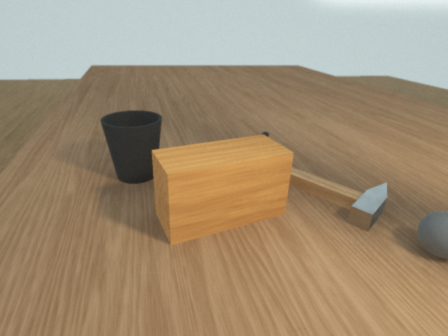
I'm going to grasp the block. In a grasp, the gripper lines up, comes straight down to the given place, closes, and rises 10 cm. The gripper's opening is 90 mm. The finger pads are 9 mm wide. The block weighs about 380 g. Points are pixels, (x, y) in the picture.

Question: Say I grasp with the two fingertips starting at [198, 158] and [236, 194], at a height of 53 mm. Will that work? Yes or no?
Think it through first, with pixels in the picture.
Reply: Way in: clear.
The fingers overlap it by 26 mm from their tips.
Width at the pads: 58 mm
Once gripped, the pads press on it head-on.
Weight: about 380 g
Center of mass: [222, 184], 9 mm horizontally from the middle of where it's gripped
The pads can hold that.
Answer: Yes
